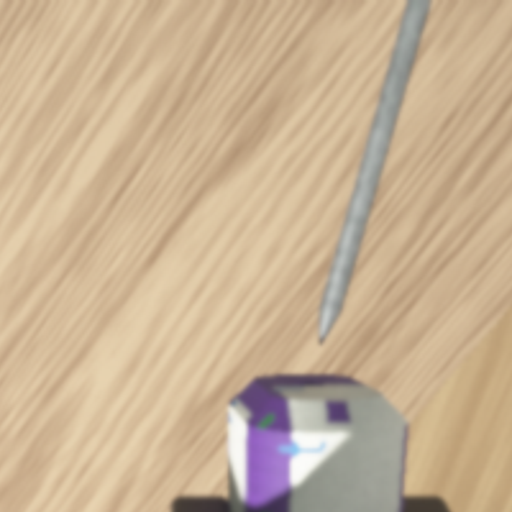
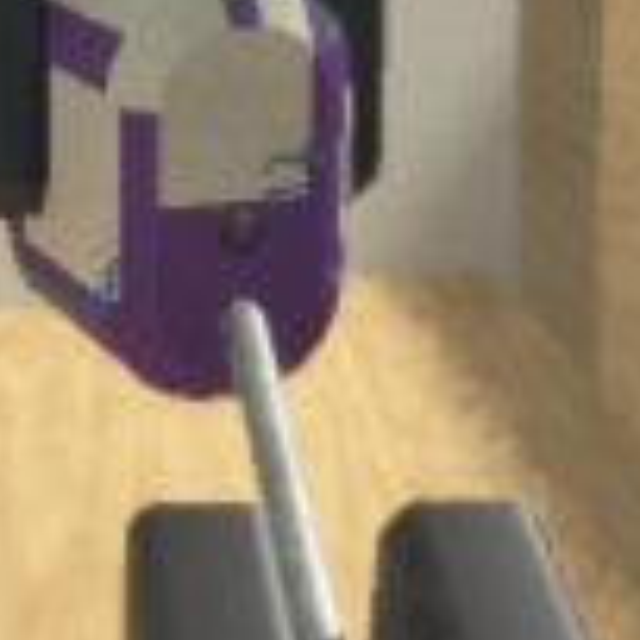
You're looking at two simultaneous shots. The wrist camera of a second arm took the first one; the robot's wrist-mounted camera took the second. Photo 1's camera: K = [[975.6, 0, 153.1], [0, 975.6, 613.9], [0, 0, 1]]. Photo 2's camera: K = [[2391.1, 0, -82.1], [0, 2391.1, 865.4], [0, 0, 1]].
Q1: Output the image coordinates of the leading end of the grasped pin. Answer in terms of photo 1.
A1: (320,344)
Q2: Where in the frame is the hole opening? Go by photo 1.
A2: (310,383)
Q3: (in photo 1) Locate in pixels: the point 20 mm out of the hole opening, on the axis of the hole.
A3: (319,148)
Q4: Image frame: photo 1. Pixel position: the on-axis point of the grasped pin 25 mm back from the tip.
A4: (400,65)
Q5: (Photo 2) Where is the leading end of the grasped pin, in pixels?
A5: (237,300)
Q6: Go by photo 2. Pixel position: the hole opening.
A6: (242,231)
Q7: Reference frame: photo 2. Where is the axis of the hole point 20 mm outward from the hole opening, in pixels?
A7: (391,321)
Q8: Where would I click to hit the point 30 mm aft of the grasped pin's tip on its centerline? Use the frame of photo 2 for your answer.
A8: (295,544)
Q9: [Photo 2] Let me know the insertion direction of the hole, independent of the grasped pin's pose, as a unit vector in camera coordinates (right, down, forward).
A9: [-0.24, -0.45, 0.86]
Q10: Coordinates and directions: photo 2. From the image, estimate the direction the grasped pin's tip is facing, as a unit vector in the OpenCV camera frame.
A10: [0.03, -0.56, 0.83]
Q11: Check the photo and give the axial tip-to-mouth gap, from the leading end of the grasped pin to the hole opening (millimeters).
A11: 3.3 mm
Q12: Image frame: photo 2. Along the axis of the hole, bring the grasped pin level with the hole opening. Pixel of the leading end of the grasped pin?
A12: (217,286)
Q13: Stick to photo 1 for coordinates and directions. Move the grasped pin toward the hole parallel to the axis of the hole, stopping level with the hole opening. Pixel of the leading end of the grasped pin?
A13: (318,379)
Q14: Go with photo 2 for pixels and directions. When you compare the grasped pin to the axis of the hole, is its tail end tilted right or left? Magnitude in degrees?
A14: left, 15°
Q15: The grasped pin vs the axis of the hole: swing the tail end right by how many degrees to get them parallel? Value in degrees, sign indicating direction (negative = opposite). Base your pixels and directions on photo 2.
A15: 15
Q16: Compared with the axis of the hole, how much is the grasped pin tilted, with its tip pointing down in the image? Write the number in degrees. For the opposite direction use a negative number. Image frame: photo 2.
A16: -6
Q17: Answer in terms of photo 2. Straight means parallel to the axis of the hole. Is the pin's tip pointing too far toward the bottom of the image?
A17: No
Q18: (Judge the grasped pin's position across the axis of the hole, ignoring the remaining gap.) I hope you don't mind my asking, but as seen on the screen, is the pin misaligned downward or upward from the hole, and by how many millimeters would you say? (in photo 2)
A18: Downward, 3.0 mm
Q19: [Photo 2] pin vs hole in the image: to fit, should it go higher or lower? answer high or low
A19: high
